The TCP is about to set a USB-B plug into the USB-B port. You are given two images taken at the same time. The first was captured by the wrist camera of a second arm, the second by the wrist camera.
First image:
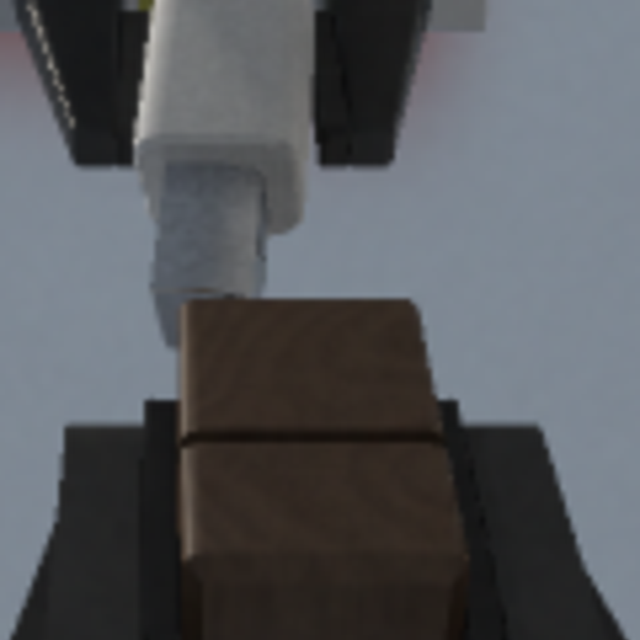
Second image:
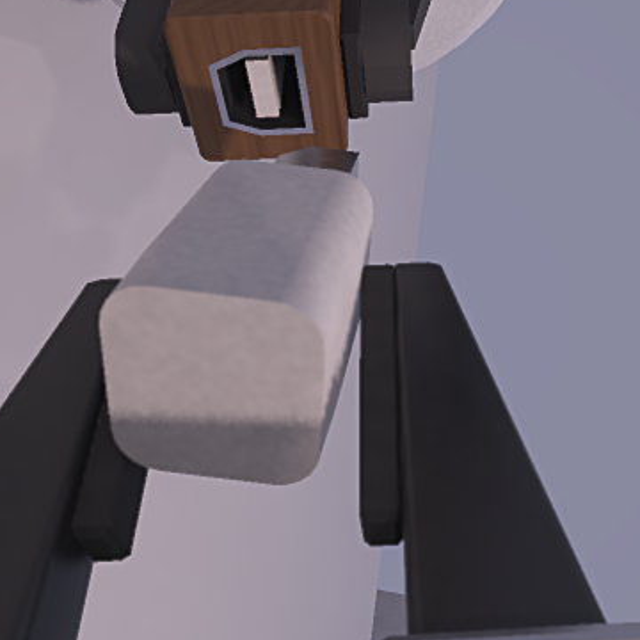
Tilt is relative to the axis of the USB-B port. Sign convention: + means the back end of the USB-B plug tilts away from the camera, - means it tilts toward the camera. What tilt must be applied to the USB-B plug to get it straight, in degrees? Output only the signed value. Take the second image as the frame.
+18

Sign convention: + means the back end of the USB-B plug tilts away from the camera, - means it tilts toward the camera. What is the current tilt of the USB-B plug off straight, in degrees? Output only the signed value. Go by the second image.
-18

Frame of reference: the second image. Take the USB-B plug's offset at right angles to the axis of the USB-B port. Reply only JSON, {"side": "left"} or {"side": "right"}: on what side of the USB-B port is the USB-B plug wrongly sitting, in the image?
{"side": "right"}

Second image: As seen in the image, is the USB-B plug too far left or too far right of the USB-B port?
Too far right

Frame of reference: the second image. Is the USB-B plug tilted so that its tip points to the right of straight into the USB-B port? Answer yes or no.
yes

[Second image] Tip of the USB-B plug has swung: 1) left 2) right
2

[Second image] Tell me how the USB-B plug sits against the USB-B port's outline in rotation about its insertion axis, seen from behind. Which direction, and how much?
Clockwise, 7 degrees

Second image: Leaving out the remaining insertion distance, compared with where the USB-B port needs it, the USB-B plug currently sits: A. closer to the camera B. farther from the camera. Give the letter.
B
